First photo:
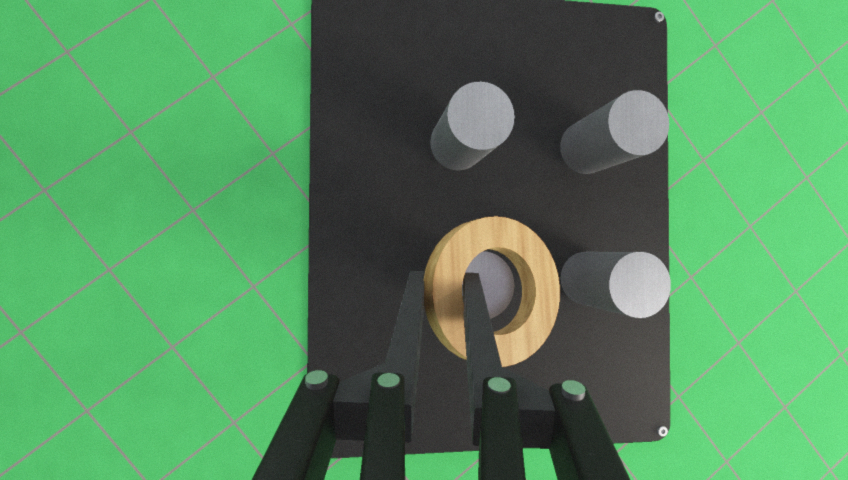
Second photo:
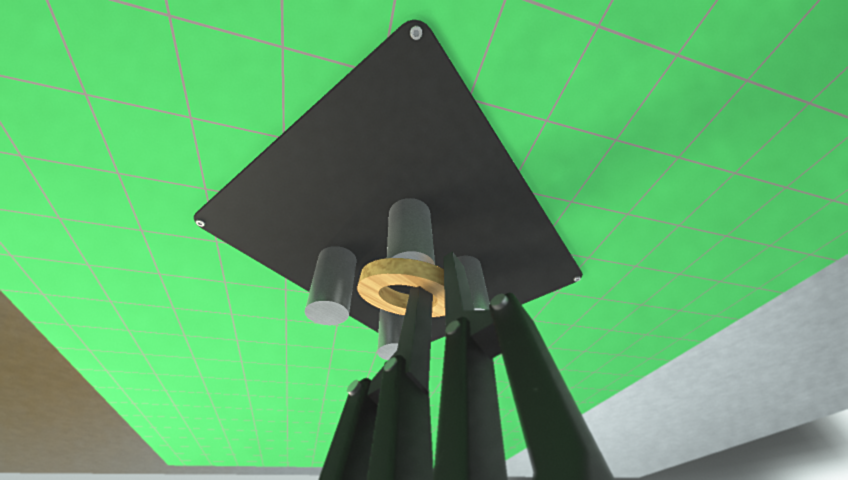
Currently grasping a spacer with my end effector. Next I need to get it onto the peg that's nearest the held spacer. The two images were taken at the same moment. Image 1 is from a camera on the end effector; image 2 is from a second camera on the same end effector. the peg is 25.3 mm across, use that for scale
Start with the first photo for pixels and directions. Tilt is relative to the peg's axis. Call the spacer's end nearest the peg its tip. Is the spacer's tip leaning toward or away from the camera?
It's leaning toward the camera.

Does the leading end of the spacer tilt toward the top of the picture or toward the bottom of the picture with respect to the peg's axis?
down

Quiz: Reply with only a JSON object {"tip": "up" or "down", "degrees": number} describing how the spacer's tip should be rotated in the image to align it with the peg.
{"tip": "up", "degrees": 9}

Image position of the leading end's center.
[487, 290]

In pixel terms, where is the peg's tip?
[481, 285]

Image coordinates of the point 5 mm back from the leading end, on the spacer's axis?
[495, 290]

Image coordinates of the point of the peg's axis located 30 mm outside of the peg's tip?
[506, 293]

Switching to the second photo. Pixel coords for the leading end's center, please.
[410, 283]

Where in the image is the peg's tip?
[410, 268]

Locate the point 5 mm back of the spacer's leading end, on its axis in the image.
[409, 292]

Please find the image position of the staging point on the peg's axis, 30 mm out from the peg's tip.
[412, 318]

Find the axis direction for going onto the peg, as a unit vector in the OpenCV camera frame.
[-0.05, -0.69, 0.72]

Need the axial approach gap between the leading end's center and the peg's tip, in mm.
10 mm

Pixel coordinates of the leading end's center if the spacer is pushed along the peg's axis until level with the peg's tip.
[410, 267]

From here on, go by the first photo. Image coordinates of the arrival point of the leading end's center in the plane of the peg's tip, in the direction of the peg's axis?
[480, 288]
